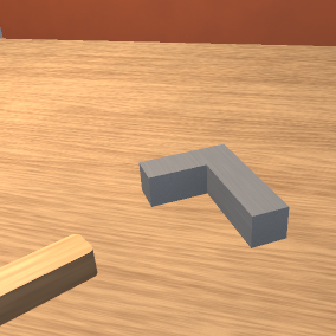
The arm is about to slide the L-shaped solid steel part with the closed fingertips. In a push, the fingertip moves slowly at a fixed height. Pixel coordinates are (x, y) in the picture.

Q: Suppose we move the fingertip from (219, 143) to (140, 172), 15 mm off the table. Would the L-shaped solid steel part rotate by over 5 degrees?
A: Yes.
